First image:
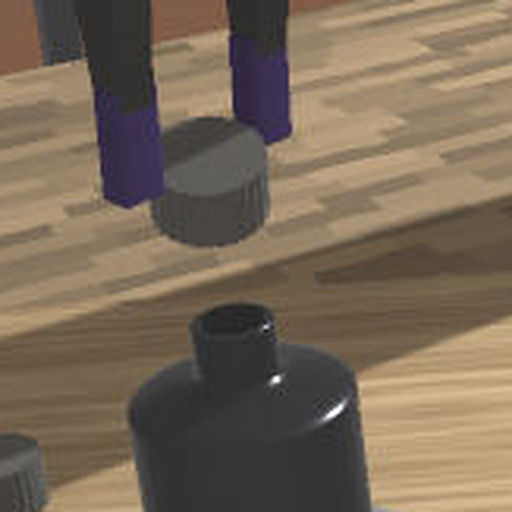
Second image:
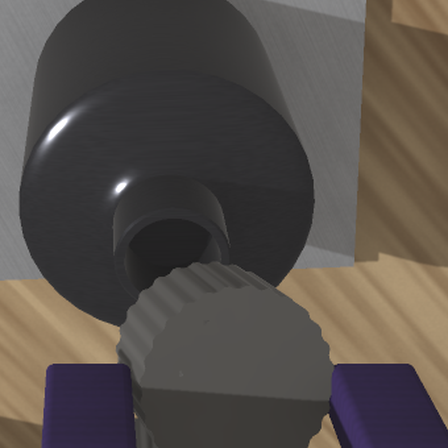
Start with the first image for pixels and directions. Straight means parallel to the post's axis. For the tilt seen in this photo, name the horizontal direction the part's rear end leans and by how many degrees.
Right, 2.7°

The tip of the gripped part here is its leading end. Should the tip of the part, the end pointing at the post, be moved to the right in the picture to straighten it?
Yes

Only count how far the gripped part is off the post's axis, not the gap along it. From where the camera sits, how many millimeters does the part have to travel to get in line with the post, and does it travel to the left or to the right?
1.0 mm, to the right

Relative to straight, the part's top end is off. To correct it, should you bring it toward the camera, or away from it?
away

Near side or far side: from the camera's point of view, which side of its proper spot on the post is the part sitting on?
Near side
